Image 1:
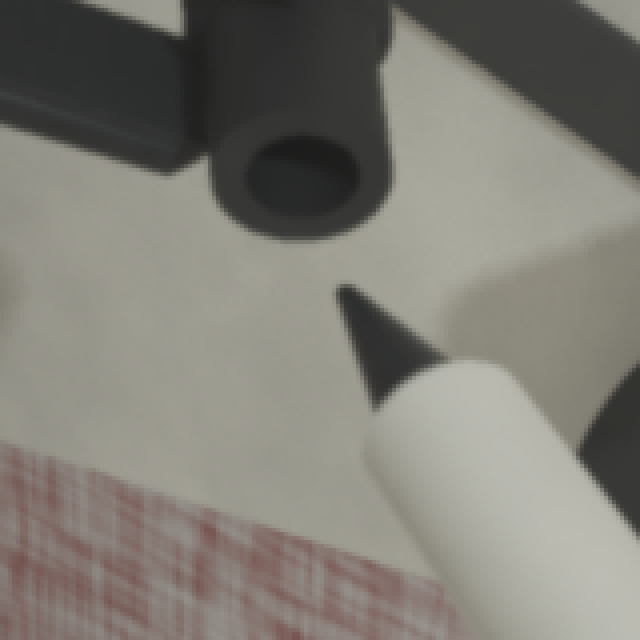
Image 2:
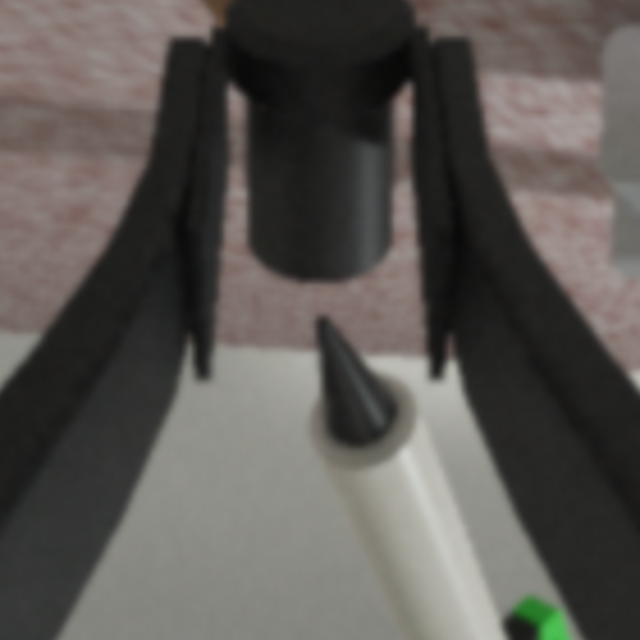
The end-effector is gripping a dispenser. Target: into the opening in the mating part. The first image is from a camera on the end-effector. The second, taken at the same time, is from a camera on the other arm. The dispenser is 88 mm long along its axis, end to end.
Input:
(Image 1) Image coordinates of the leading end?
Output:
(344, 292)

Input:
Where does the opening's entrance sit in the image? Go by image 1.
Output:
(303, 177)

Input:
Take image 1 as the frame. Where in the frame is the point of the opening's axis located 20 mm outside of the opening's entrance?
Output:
(321, 372)

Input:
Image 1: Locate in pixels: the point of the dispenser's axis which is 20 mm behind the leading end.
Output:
(467, 462)

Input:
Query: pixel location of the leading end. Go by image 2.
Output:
(321, 321)

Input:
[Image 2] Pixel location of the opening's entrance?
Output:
(320, 236)

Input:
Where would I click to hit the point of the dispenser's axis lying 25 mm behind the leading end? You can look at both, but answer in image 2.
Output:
(381, 464)

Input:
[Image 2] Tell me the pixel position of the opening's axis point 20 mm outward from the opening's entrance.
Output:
(320, 407)

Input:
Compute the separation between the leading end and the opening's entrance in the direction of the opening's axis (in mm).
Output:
12

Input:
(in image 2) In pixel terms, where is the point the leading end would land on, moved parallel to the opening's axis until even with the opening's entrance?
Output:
(322, 220)

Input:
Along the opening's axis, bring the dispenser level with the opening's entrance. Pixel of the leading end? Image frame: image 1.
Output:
(333, 184)

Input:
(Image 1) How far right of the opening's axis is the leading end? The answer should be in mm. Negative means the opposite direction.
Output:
2

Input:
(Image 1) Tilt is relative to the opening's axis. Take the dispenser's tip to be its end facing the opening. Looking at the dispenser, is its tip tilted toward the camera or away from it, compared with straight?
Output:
away

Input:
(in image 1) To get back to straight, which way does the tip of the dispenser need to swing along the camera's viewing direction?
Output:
Toward the camera

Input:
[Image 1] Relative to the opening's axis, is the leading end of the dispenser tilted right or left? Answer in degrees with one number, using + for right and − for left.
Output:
-18.3

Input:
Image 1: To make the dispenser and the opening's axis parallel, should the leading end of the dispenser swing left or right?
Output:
Right

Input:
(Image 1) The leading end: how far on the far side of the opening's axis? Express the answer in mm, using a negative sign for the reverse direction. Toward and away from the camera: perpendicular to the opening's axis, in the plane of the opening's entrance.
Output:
1
